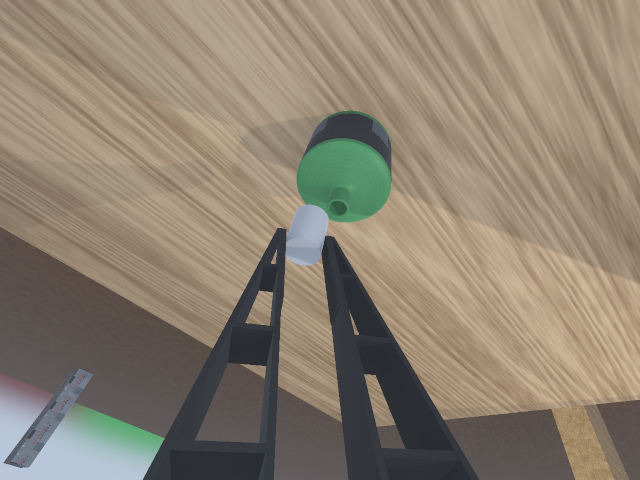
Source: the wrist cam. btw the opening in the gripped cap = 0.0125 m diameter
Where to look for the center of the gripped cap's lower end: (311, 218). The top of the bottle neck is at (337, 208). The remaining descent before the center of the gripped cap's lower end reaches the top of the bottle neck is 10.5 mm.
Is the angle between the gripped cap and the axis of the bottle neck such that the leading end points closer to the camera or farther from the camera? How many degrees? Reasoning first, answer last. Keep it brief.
Leading end at (311, 218)
20 mm back along its center line: (303, 248)
If it were straight, that would be at (302, 248)
The difference has a component of 0.1 px farther from the camera
At about 1.65 px/mm, that's 0.1 / 1.65 = 0.1 mm
Its rear end leans asin(0.1 / 20) = 0° that way
Final answer: 0°
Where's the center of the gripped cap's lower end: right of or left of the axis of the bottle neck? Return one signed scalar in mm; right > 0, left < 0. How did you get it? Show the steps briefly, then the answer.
Leading end at (311, 218), bottle neck at (337, 208)
Gap along the axis ≈ 10.5 mm
Pushed straight on, it lands at (315, 204)
Its miss has a component of 22.4 px left
Scale that way ≈ 2.05 px/mm
Offset = 22.4 / 2.05 = 10.9 mm
Final answer: -10.9
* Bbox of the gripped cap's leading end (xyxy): [294, 204, 328, 230]
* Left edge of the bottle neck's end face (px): (327, 205)
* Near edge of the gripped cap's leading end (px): (314, 204)
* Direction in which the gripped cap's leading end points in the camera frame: [0.16, -0.68, 0.72]
